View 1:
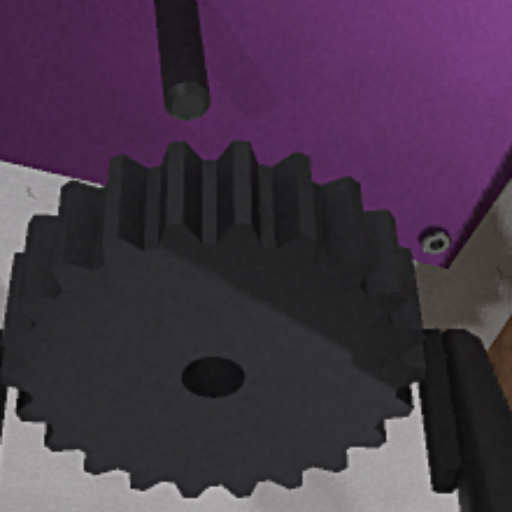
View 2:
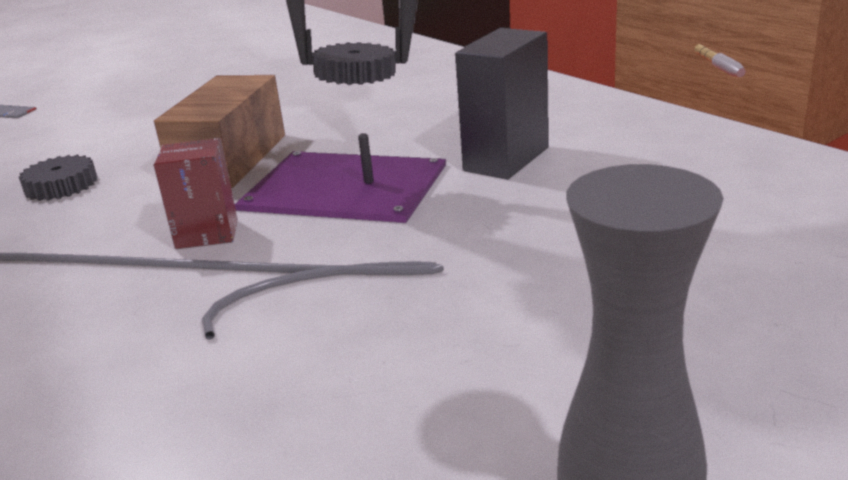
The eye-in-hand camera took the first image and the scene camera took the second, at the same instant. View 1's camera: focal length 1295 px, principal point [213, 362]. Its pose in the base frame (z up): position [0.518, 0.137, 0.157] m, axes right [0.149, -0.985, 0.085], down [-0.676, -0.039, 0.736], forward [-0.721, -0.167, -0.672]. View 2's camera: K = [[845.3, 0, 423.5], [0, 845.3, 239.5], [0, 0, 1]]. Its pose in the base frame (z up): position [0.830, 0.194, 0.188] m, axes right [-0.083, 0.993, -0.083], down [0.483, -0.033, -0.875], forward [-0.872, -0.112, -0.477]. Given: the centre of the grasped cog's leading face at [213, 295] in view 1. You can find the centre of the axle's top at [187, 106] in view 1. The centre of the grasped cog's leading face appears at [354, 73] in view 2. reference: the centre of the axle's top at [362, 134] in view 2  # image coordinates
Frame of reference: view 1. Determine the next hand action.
Swing the grasped cog's back end 5° right, pivoting on its leading end. Then slide it straight on.
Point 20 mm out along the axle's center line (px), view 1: [201, 217]
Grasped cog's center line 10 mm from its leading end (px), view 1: [213, 370]
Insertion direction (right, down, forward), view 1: [-0.08, -0.74, 0.67]
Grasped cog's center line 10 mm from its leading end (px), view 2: [354, 53]
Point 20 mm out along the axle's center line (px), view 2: [358, 96]
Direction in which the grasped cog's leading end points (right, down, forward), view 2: [0.00, 0.89, 0.45]
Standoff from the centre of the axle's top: 32.0 mm
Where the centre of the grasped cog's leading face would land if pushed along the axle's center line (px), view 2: [362, 134]
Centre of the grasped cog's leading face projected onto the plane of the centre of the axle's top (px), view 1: [190, 106]
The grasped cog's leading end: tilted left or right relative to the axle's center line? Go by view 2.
Left
